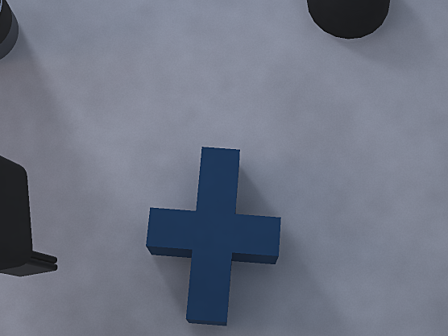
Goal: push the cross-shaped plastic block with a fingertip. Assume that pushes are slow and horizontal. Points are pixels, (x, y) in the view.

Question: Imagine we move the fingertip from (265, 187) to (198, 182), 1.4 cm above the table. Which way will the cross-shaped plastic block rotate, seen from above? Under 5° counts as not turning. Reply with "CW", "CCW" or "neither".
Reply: CCW

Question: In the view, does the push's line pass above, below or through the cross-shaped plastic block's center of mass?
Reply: Above it

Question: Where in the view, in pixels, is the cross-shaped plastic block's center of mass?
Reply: (214, 236)
